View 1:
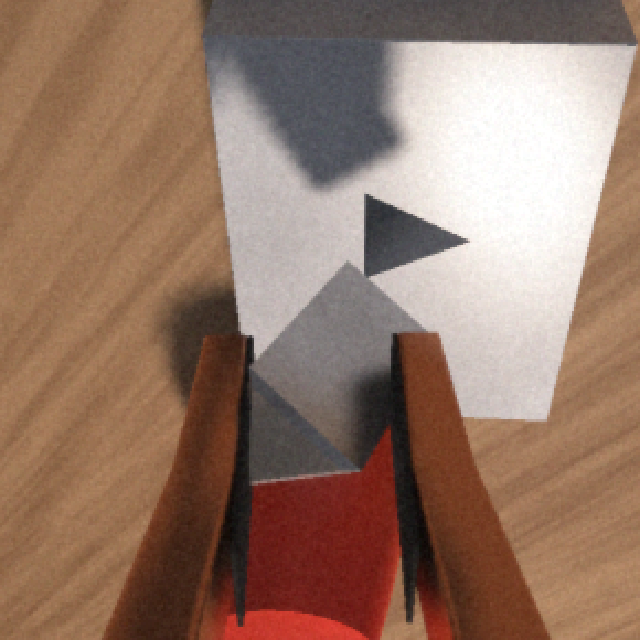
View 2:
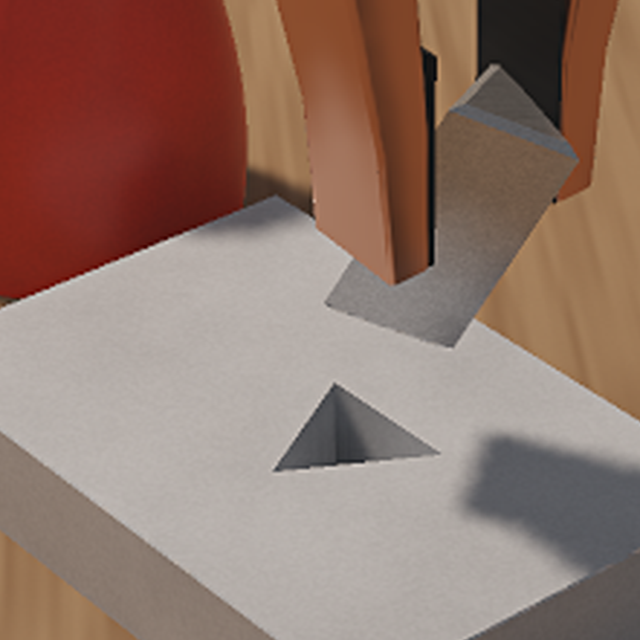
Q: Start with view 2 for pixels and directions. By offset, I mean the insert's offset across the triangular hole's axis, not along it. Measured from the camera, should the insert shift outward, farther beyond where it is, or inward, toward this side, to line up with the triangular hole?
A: Inward

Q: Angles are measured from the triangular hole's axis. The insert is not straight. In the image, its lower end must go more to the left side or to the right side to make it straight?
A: right

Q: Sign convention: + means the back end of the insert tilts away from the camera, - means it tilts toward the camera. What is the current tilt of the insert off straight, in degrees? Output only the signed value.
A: -3

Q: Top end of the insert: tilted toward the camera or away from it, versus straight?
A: Toward

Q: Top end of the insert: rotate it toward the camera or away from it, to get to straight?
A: Away

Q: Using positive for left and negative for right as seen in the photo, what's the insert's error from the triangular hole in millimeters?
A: -4 mm

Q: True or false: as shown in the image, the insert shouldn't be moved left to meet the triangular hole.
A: False
